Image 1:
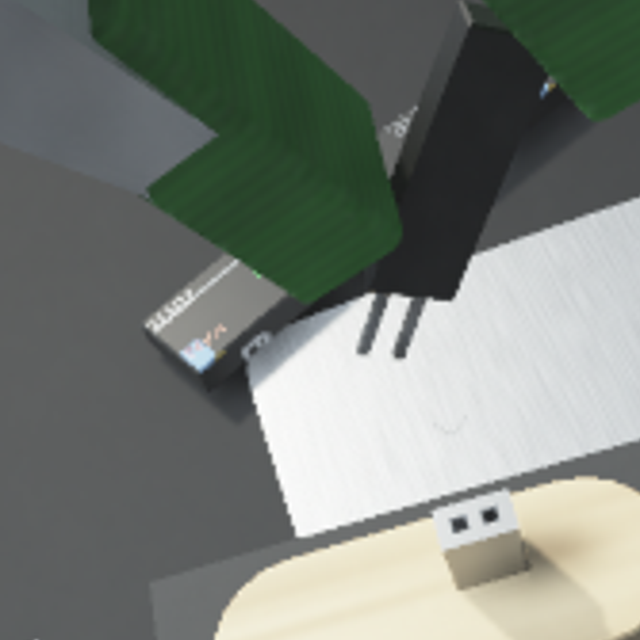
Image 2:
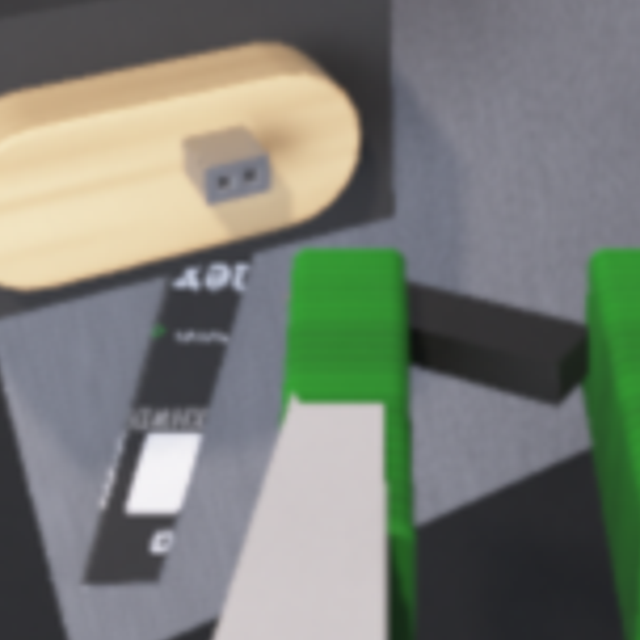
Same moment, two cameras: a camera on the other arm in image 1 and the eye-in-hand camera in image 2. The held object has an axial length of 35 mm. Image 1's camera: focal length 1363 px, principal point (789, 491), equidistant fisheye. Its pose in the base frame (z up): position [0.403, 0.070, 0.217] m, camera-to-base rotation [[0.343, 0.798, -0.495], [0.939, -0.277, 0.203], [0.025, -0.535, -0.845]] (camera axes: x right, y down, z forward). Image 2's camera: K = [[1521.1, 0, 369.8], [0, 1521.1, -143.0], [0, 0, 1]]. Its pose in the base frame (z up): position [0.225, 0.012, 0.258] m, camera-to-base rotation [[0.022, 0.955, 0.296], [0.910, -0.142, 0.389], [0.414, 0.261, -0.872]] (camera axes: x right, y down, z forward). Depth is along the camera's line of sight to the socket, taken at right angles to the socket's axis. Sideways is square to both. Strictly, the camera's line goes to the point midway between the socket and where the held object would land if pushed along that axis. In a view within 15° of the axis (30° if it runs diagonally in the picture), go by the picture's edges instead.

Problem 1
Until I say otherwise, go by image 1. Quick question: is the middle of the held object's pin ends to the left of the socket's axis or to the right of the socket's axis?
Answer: left
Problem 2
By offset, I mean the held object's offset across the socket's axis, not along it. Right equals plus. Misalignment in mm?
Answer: -3.7 mm
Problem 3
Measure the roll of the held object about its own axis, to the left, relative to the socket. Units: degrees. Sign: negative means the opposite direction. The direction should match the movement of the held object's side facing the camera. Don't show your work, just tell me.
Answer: 0
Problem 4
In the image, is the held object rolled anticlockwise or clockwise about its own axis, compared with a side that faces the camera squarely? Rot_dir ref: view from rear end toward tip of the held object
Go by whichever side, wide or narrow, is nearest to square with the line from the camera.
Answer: anticlockwise
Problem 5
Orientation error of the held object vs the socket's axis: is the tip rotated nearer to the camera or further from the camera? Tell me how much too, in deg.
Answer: nearer, 6°
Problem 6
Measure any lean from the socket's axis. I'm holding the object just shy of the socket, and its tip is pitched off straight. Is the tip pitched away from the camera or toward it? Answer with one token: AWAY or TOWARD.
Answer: TOWARD
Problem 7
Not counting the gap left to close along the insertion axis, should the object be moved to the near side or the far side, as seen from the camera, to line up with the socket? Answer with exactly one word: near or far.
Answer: near
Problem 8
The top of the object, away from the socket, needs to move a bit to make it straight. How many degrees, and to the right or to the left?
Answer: 30° to the left
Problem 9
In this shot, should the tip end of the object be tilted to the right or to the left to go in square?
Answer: It should be tilted to the right.
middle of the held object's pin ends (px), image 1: (380, 354)
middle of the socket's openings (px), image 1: (475, 519)
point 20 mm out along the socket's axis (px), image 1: (440, 413)
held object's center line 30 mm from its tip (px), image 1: (487, 77)
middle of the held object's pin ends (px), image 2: (293, 292)
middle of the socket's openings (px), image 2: (238, 180)
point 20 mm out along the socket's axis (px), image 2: (296, 256)
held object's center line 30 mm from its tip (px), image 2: (530, 353)
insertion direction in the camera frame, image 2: [-0.41, -0.26, 0.87]
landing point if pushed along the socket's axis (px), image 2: (209, 175)
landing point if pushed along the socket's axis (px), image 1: (438, 517)
